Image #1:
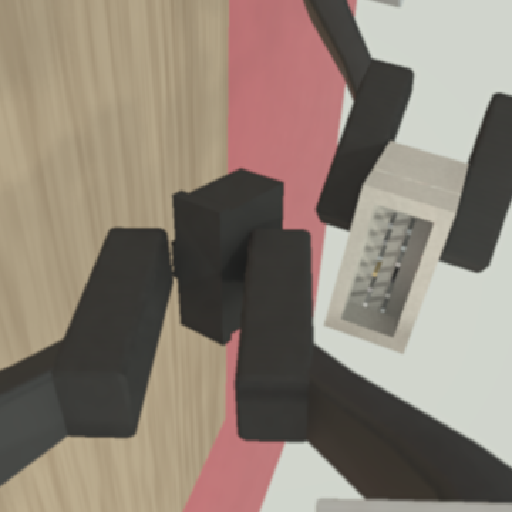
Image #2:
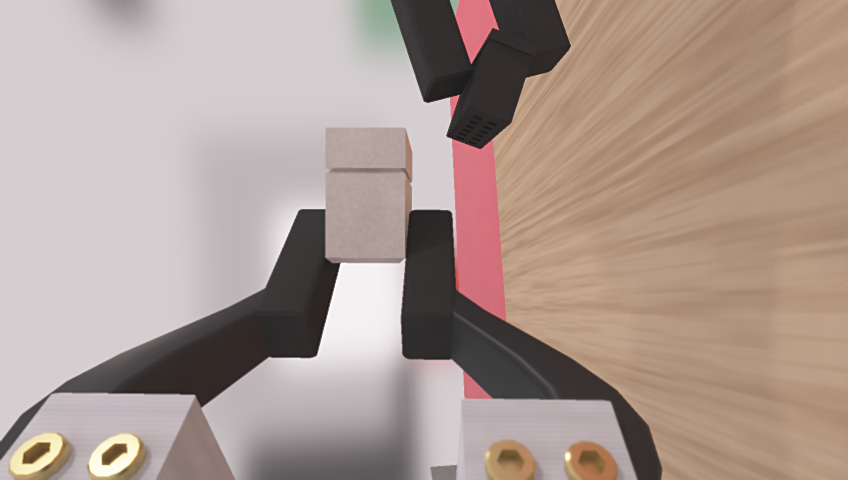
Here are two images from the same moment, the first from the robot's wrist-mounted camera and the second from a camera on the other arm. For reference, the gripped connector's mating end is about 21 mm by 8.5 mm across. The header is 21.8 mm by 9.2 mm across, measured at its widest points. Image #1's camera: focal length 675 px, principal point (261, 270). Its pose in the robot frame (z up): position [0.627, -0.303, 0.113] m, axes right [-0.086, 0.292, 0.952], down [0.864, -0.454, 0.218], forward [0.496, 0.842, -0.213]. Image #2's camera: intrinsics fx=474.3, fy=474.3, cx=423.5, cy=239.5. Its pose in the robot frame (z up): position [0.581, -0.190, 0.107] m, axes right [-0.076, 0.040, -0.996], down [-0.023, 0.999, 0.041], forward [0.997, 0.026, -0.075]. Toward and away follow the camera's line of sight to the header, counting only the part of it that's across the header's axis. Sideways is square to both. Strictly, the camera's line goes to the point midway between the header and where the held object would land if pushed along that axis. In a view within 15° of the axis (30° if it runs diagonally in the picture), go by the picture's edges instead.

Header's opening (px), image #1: (384, 273)
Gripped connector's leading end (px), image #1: (262, 234)
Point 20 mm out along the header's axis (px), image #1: (356, 341)
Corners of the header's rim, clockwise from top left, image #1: (374, 203), (434, 222), (393, 337), (340, 319)
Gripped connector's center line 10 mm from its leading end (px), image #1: (221, 259)
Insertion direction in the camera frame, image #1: [0.34, -0.44, 0.83]
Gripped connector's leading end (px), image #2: (474, 131)
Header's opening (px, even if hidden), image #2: (374, 141)
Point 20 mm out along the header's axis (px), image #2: (375, 42)
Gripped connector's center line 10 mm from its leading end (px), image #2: (489, 85)
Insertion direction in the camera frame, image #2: [-0.01, 1.00, 0.02]
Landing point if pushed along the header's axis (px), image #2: (474, 141)
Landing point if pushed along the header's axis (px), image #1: (266, 229)
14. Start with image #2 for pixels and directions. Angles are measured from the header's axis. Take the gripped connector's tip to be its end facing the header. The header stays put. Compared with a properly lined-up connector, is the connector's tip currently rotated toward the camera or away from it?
The tip is rotated 6° toward the camera.
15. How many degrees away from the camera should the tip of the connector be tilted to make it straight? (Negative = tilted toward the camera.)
6°
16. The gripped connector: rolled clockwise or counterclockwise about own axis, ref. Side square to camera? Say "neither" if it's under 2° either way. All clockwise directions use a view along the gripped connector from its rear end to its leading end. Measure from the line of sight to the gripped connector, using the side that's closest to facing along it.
Counterclockwise
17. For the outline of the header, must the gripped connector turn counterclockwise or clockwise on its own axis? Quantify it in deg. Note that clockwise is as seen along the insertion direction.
9° clockwise
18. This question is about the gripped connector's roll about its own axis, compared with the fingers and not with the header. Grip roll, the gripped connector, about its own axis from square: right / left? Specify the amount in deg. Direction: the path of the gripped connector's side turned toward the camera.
2° left
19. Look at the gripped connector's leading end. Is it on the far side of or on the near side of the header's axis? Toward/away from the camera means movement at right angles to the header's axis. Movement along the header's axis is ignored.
Near side
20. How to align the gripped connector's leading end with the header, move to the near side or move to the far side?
Far side
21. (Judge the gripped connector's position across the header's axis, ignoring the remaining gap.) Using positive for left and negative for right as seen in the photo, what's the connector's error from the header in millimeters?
-20.2 mm
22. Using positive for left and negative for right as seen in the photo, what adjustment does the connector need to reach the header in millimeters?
+20.2 mm
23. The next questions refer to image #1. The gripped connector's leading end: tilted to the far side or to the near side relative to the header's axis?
Near side
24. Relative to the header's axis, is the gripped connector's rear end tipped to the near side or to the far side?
Far side
